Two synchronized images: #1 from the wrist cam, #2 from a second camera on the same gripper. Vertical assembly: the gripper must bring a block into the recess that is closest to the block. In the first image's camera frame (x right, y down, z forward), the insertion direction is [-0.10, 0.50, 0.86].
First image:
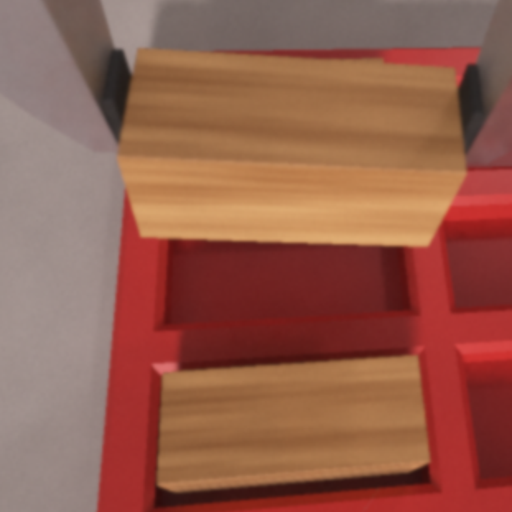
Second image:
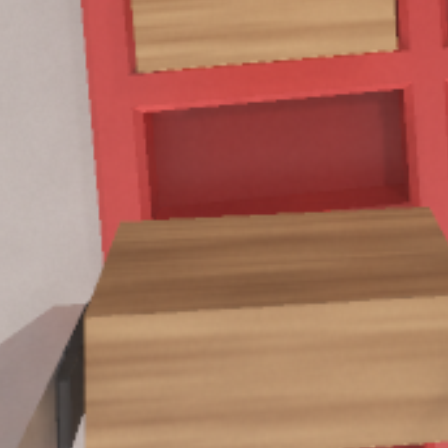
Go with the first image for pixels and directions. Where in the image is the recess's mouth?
[288, 260]
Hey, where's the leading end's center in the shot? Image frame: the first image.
[289, 192]
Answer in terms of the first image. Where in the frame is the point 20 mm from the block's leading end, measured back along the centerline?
[295, 141]
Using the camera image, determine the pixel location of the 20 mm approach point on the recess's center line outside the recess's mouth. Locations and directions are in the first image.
[288, 232]
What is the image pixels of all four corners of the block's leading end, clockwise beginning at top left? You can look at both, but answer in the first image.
[156, 139], [420, 152], [427, 246], [141, 237]
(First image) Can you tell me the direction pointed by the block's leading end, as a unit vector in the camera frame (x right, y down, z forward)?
[-0.13, 0.54, 0.83]
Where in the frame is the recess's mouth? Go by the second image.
[278, 161]
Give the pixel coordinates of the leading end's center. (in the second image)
[278, 273]
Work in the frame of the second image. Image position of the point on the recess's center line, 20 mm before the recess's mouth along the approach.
[278, 199]
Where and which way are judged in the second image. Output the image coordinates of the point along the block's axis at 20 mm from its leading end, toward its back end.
[282, 337]
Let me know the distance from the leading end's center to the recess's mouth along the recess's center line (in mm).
46.1
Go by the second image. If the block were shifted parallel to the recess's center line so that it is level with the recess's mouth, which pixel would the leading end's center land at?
[279, 167]
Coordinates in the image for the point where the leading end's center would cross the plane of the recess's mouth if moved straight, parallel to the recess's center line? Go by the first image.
[288, 266]
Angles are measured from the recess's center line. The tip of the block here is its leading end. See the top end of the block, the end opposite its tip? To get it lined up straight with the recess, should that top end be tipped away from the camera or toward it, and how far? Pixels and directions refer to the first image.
Toward the camera, 3 degrees.
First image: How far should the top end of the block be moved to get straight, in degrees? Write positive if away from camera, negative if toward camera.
-3°
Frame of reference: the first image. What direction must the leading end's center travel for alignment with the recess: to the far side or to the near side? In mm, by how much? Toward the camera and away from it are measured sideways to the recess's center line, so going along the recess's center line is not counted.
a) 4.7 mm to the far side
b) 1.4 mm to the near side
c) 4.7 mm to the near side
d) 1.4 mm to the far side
d
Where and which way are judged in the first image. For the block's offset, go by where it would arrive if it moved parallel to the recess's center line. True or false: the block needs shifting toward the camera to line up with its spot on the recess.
False
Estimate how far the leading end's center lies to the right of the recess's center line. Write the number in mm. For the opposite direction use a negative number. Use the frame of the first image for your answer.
0.0
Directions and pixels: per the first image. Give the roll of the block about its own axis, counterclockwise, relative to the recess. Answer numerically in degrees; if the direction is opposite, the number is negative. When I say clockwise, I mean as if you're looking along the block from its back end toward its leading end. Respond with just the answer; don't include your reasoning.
-4
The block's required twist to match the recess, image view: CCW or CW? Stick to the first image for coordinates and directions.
CCW
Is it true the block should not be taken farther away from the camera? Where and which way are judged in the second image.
Yes
